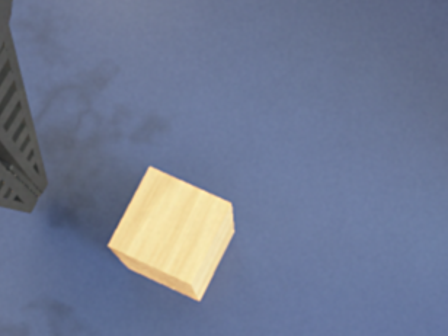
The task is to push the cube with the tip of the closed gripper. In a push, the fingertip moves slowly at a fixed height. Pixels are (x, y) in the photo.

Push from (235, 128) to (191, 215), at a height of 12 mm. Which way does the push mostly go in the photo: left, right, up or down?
down

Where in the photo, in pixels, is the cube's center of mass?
(176, 238)

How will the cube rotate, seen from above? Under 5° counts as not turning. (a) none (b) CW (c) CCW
a
